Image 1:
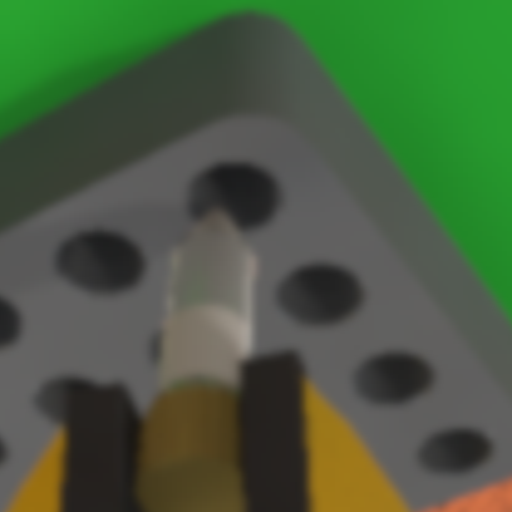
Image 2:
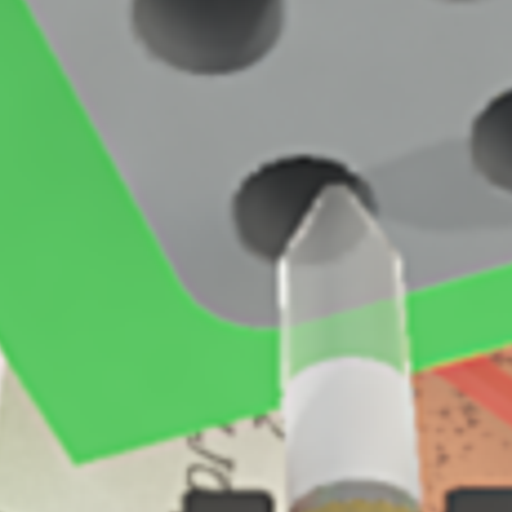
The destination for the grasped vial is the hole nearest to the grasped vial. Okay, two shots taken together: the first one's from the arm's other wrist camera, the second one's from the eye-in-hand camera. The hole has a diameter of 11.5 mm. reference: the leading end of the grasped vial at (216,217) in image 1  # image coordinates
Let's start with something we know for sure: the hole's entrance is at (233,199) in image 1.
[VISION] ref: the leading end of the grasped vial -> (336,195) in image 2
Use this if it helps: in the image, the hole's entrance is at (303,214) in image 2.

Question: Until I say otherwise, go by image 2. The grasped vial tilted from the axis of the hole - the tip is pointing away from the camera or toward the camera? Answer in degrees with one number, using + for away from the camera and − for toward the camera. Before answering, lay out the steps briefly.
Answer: If it were straight, the grasped vial would be seen about 37° from end-on
It's seen about 44° from end-on
Its tail end leans 44 - 37 = 7° away from the camera, so its tip points toward the camera
So: -7
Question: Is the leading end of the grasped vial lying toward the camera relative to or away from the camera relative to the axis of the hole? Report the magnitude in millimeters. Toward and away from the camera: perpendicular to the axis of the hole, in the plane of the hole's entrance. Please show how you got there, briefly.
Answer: Image 2: tip at (336,195), hole at (303,214)
Image 1: tip at (216,217), hole at (233,199)
Let g be the gap along the axis, d the offset away from image 2's camera, and s the offset to the right in image 2
s ≈ 2.8 mm
In image 2 it looks -1.5 mm out along the axis: 0.61 g + 0.79 d - 0.01 s = -1.5
In image 1 it looks 2.2 mm out along the axis: 0.67 g - 0.72 d + 0.19 s = 2.2
Solving: g = 0.3 mm, d = -2.1 mm
So: toward, 2.1 mm
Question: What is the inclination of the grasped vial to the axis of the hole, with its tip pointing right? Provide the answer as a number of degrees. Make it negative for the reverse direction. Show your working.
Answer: Tip at (336,195)
30 mm back along its center line: (352,482)
If it were straight, that would be at (348,451)
The difference has a component of 3.6 px right
At about 14.11 px/mm, that's 3.6 / 14.11 = 0.3 mm
Its tail end leans asin(0.3 / 30) = 1° that way, so its tip points left
So: -1
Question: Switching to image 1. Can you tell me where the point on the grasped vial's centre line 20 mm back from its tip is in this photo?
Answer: (208,323)
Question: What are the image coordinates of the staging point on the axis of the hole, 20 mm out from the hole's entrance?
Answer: (233,319)
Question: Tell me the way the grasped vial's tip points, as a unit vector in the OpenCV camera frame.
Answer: [0.04, -0.62, 0.79]
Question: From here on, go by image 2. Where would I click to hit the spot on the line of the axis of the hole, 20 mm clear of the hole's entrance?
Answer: (307,376)
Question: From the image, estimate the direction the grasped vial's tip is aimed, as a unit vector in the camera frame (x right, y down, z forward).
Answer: [-0.06, -0.73, 0.68]
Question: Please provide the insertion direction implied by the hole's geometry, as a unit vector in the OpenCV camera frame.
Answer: [-0.05, -0.65, 0.76]
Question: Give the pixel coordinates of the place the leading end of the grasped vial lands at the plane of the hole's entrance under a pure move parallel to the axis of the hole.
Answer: (336,193)
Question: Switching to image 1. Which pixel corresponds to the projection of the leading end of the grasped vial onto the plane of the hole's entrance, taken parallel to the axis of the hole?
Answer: (216,215)
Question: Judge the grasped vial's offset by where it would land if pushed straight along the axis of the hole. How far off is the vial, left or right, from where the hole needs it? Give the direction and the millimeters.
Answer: 2.1 mm left
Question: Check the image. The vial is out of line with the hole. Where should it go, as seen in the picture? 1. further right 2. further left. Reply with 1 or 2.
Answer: 1
